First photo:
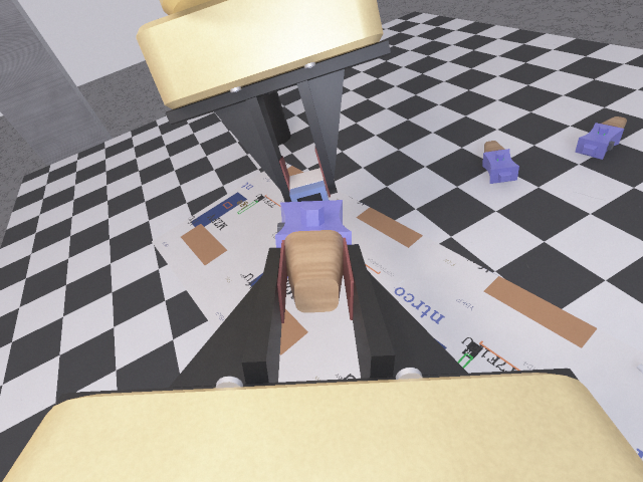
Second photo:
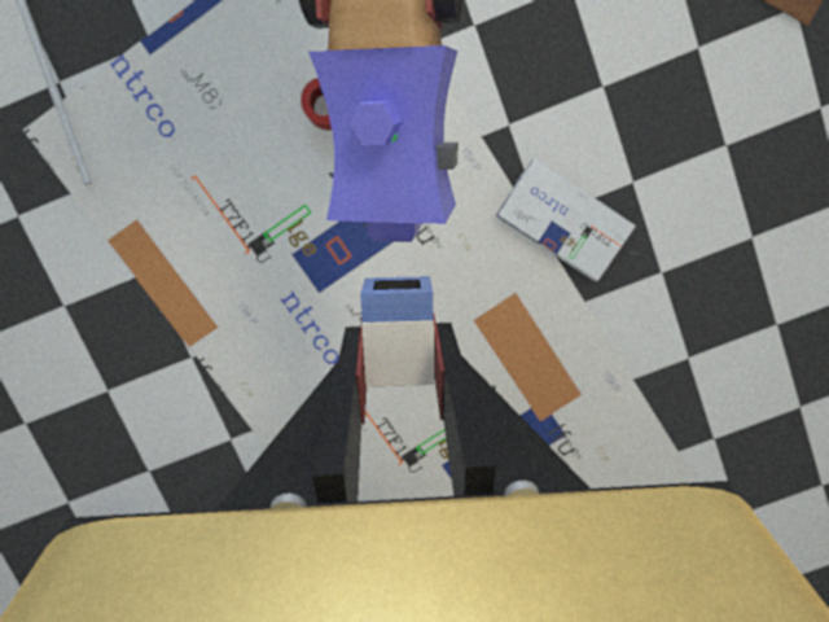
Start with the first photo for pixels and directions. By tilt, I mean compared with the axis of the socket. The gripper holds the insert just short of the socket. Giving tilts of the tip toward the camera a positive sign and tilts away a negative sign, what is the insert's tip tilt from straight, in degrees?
-6°

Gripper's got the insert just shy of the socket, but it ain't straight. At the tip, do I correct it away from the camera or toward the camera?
Toward

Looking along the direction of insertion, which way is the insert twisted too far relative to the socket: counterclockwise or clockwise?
clockwise

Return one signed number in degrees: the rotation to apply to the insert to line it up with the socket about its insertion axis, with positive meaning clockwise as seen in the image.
-13
